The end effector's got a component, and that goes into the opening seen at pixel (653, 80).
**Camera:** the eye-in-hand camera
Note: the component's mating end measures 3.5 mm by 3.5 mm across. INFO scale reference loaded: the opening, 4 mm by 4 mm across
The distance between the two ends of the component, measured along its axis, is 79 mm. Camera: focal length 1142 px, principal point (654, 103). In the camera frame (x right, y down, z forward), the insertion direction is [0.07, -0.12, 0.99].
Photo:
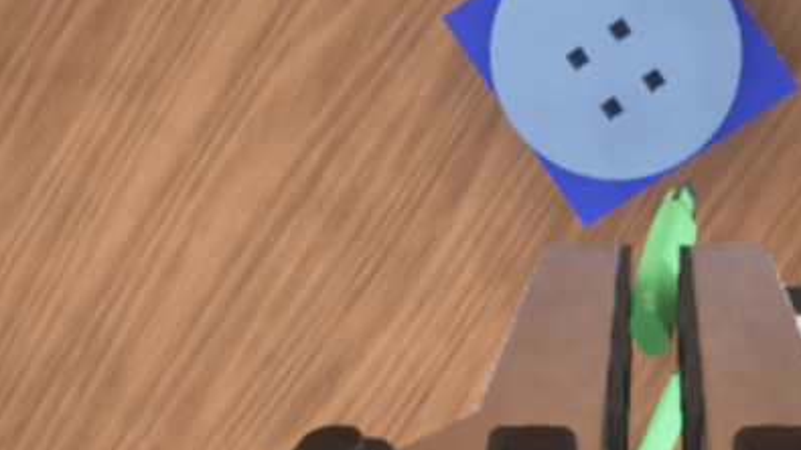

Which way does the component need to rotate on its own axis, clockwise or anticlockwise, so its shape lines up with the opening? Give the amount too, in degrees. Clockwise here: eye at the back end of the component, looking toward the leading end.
Hard to tell from this view: somewhere between 10° clockwise and 20° anticlockwise. I'd look again from closer, or from another side.

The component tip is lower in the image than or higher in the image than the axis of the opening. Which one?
lower

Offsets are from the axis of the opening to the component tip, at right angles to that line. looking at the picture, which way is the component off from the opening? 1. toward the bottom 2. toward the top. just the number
1

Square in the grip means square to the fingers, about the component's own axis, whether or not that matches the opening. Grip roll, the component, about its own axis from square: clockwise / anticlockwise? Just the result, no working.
anticlockwise

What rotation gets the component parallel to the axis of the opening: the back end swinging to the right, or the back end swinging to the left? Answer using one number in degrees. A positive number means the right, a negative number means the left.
0

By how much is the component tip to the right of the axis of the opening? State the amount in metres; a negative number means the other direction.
0.009

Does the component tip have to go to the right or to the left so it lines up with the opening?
left
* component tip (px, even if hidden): (684, 192)
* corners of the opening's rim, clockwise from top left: (641, 77), (656, 67), (666, 82), (651, 92)
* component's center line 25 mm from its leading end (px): (676, 223)
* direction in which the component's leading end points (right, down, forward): [0.08, -0.12, 0.99]
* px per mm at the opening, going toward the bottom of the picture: 4.6
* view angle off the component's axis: 12°
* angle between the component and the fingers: 7°

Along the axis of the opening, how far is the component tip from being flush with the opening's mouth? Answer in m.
Unclear when looking along the axis: about 0.034 to 0.060 m. A look from the side would settle it.
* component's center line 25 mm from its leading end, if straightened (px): (676, 223)
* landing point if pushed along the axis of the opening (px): (694, 150)
